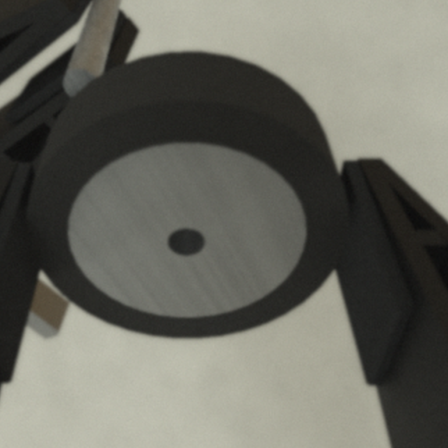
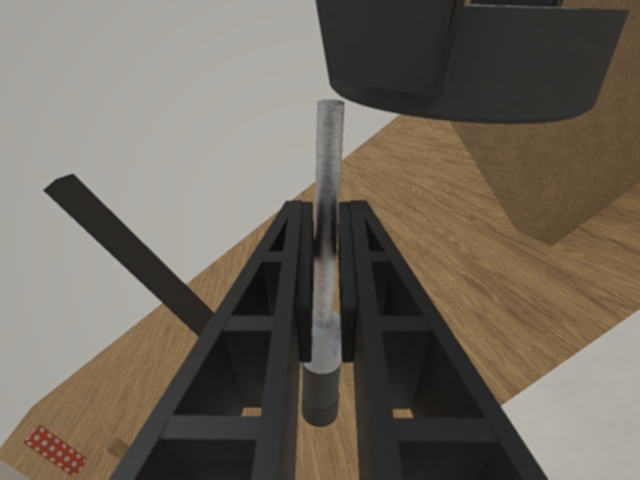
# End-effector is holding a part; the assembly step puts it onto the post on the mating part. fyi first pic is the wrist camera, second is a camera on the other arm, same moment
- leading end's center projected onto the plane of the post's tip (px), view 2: (449, 102)
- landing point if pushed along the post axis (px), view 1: (186, 175)

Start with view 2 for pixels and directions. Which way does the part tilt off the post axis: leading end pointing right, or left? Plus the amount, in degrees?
left, 0.4 degrees
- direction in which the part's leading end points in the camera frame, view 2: [-0.02, 0.86, 0.51]

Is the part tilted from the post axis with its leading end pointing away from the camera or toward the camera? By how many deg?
toward, 0.8 degrees

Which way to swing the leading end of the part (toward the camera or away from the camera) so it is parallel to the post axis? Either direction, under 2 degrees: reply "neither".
neither
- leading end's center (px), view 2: (451, 92)
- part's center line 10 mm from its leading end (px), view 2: (465, 17)
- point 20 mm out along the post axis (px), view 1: (48, 188)
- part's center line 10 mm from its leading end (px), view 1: (186, 233)
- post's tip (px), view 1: (80, 85)
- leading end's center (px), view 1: (186, 182)

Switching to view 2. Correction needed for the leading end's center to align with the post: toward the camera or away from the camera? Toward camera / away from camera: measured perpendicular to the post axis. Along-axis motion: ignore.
toward

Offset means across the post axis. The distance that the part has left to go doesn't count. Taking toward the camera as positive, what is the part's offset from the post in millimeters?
-4.8 mm
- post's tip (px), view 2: (330, 102)
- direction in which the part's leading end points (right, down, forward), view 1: [0.03, -0.67, 0.74]
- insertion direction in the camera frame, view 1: [0.04, -0.67, 0.74]
